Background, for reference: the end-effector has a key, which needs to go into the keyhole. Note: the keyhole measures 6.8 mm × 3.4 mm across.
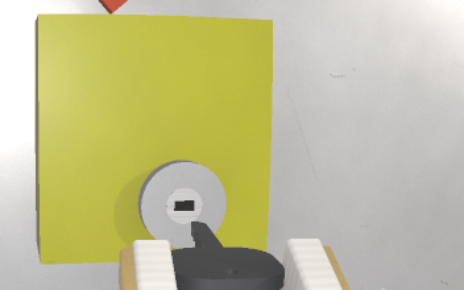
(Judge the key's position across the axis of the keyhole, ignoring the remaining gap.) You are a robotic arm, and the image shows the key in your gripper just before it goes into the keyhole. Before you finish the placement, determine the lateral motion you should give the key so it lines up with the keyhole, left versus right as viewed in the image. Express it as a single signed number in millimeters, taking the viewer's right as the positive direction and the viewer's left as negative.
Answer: +2.3 mm
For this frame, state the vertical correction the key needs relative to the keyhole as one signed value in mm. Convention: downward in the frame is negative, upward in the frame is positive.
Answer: +2.1 mm
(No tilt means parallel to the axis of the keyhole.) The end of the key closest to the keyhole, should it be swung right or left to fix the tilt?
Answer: It should be swung left.
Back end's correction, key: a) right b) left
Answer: a
